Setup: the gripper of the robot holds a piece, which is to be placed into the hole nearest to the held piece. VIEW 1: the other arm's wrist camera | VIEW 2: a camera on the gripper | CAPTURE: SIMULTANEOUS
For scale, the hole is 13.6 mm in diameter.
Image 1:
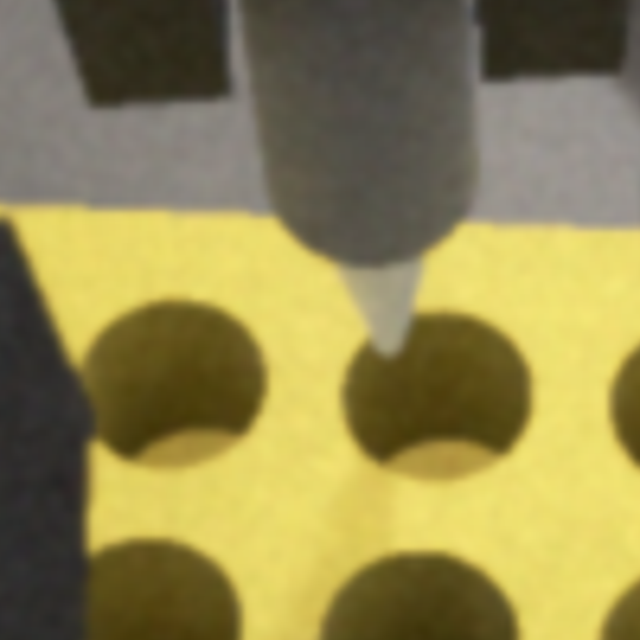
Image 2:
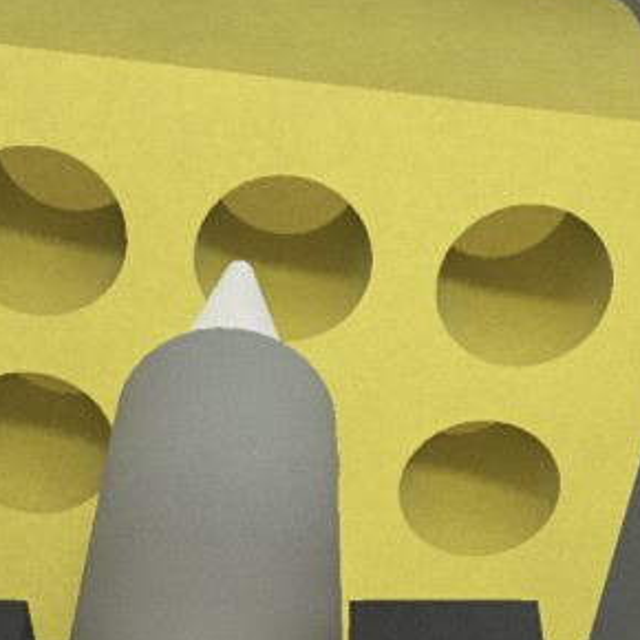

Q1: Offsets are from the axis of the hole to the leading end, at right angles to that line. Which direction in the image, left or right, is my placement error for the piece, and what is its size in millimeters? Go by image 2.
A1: Left, 3 mm
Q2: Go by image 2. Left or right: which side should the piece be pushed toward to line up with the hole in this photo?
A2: right
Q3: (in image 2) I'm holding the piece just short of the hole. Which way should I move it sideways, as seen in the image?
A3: Right.
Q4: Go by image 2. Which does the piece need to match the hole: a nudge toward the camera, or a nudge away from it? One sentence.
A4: It needs a nudge away from the camera.
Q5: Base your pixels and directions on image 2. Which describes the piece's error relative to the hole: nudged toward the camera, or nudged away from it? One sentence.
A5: It's nudged toward the camera.
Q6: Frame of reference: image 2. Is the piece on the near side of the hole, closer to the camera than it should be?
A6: Yes
